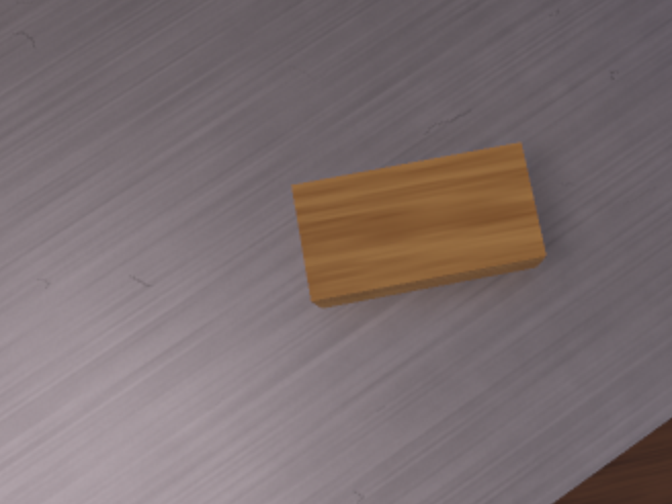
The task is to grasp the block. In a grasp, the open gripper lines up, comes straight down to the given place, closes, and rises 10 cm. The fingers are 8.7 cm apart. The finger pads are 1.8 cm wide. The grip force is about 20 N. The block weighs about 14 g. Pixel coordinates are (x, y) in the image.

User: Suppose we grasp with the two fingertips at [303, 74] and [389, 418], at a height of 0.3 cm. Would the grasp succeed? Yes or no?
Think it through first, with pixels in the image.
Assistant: Way in: clear.
The fingers overlap it by 1.3 cm from their tips.
Width at the pads: 2.7 cm
Once gripped, the pads press on it head-on.
Weight: about 14 g
Center of mass: [418, 227], 1.9 cm horizontally from the middle of where it's gripped
The pads can hold that.
Answer: Yes
